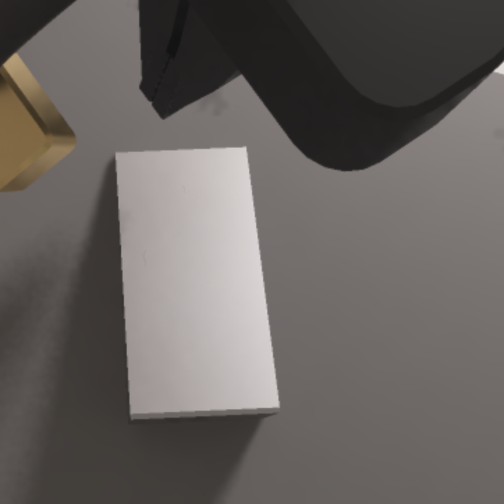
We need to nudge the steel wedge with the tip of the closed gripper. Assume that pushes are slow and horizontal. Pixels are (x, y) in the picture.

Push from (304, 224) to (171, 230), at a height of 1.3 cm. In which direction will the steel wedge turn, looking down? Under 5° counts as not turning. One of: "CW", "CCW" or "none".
CCW
